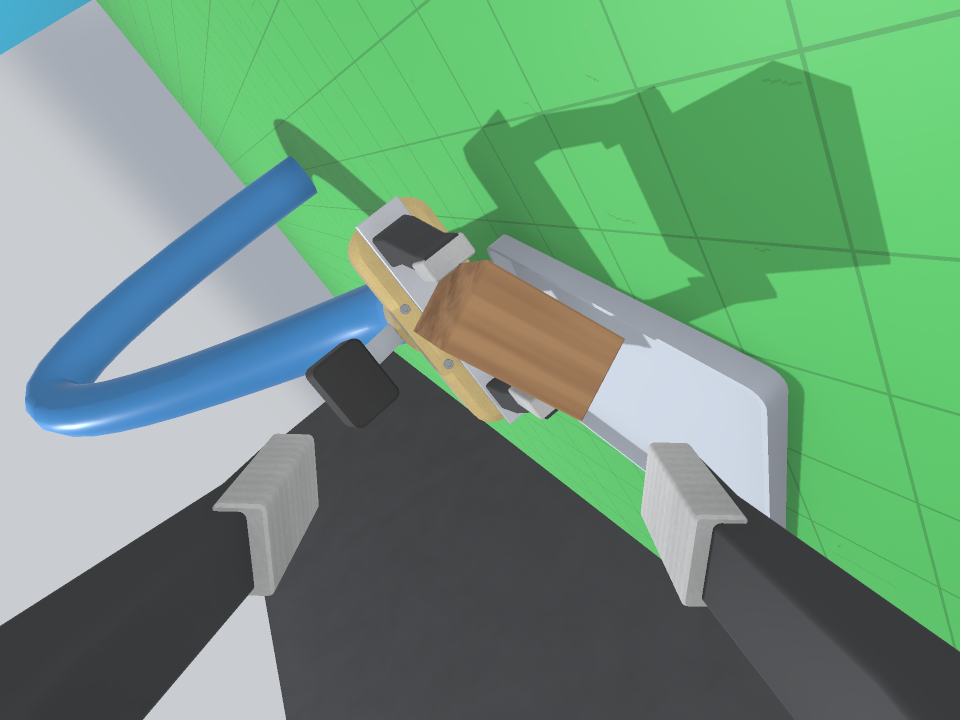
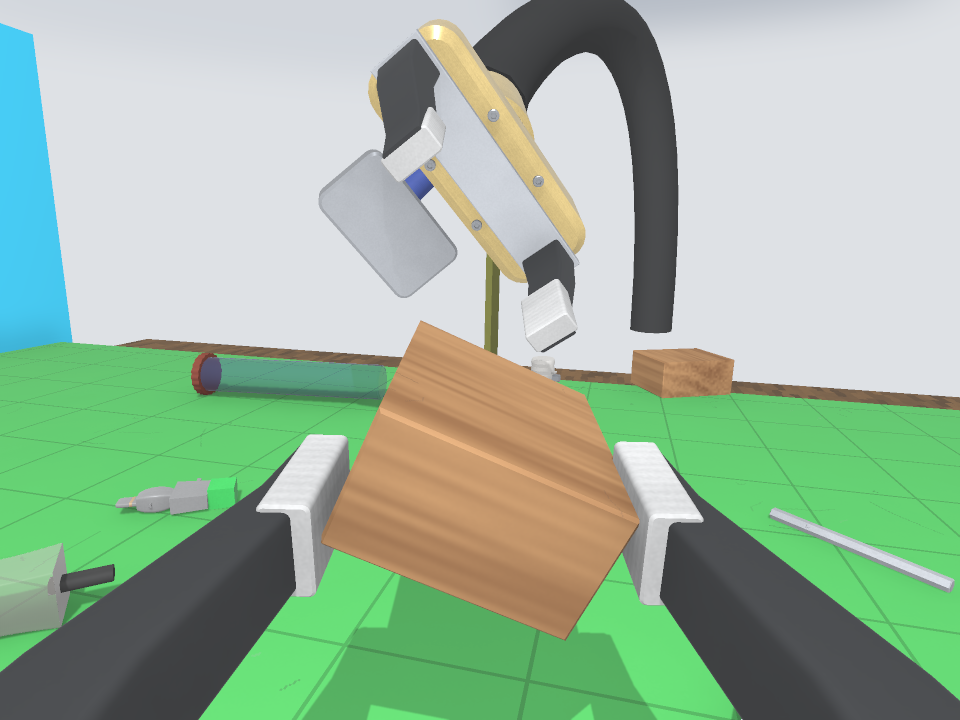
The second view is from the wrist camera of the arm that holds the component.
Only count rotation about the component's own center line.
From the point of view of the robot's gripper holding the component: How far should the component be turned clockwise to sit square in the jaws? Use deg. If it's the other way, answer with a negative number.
-24.1
